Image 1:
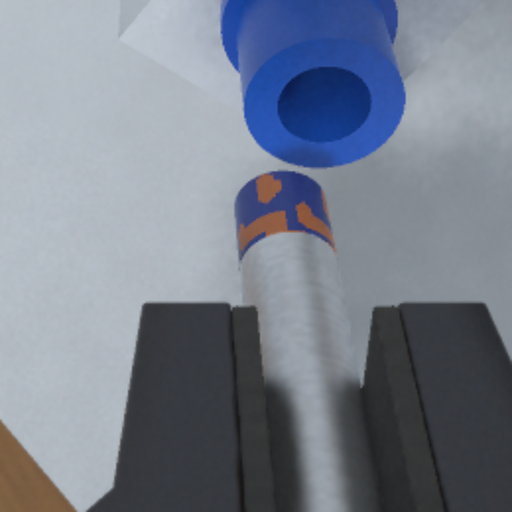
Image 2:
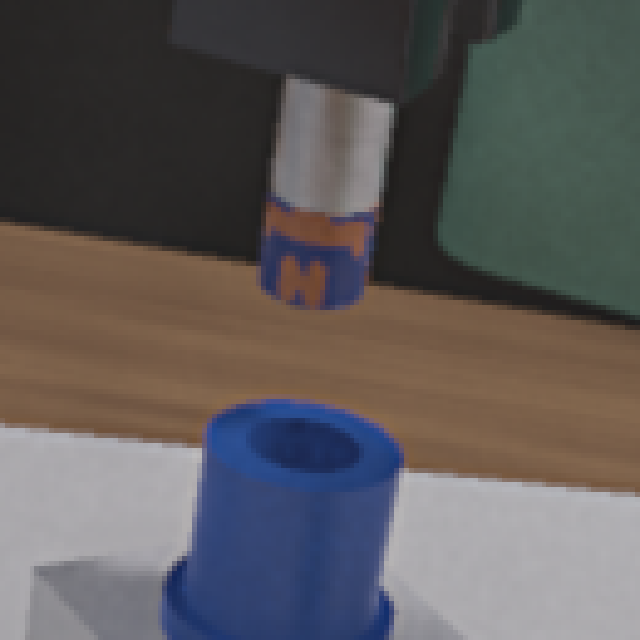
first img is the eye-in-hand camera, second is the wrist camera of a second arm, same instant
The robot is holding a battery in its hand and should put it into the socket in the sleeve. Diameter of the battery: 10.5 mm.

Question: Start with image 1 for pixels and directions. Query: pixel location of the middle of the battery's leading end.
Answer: [279, 203]

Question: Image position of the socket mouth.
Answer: [324, 105]

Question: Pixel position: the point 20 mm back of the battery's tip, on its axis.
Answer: [298, 337]

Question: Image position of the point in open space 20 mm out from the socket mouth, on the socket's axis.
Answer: [345, 216]

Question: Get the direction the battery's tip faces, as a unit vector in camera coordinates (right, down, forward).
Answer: [-0.01, -0.54, 0.84]

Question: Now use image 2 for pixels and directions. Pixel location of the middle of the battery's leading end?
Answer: [310, 289]

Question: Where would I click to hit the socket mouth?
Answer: [304, 444]

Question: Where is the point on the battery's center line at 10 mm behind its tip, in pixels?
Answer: [324, 195]

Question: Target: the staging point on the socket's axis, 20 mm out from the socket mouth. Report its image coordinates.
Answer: [334, 257]

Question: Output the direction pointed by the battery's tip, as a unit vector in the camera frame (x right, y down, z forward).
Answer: [-0.11, 0.86, 0.50]

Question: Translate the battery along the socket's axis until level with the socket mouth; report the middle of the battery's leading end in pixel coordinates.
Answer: [291, 409]

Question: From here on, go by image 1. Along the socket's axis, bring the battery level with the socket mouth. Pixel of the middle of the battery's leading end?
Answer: [270, 133]

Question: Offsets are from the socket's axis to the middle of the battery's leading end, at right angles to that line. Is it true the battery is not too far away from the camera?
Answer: No

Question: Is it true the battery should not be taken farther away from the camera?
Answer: Yes

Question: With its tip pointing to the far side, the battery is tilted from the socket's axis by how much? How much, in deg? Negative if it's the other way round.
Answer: 0

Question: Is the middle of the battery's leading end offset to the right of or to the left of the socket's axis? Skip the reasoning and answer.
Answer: Left

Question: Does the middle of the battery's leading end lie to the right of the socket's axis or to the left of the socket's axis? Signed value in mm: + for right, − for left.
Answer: -7.0
